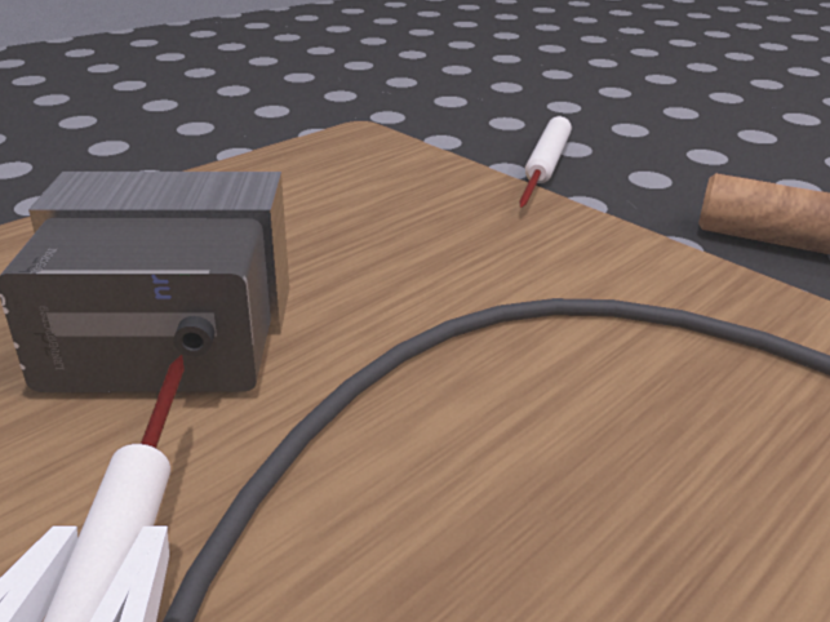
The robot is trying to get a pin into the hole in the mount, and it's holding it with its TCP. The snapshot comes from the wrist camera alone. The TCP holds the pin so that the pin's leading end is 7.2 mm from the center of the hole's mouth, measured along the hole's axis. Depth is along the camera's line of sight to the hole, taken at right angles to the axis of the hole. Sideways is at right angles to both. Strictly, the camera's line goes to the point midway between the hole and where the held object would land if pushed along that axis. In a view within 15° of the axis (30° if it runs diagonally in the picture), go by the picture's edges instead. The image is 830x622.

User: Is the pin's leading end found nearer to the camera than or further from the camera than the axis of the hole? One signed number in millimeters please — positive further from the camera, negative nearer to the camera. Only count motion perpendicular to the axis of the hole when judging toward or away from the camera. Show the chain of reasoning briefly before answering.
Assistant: Tip at (181, 355), hole at (192, 341)
Gap along the axis ≈ 7.2 mm
Pushed straight in, it lands at (187, 338)
Its miss has a component of 1.3 px nearer to the camera
Scale that way ≈ 3.09 px/mm
Offset = 1.3 / 3.09 = 0.4 mm
Answer: -0.4
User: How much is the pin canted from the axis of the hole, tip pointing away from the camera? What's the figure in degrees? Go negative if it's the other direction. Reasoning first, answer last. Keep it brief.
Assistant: Tip at (181, 355)
50 mm back along its center line: (125, 507)
If it were straight, that would be at (121, 514)
The difference has a component of 8.2 px nearer to the camera
At about 3.58 px/mm, that's 8.2 / 3.58 = 2.3 mm
Its rear end leans asin(2.3 / 50) = 3° that way, so its tip points further from the camera
Answer: 3
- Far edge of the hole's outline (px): (189, 348)
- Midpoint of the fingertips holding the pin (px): (111, 540)
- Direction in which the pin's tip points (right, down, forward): [-0.04, -0.47, 0.88]
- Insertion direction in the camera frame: [-0.02, -0.50, 0.86]
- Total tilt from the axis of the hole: 3°
